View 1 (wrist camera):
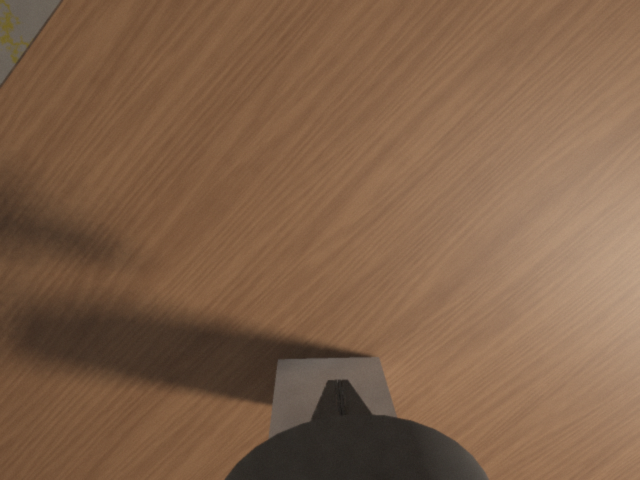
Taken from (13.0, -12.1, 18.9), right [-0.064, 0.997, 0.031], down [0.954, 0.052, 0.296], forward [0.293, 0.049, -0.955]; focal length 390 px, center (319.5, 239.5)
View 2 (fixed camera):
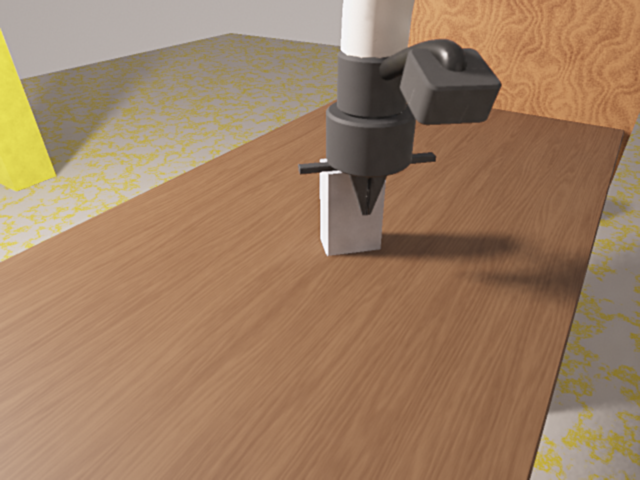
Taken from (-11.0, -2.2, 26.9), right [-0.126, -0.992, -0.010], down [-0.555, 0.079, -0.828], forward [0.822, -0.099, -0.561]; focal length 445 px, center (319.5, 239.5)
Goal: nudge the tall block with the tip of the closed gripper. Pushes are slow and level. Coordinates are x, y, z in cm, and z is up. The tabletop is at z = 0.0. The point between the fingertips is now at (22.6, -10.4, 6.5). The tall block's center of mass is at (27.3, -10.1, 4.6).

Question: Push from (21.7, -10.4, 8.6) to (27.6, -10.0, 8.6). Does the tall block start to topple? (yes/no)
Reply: yes

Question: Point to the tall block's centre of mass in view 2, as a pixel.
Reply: (351, 206)
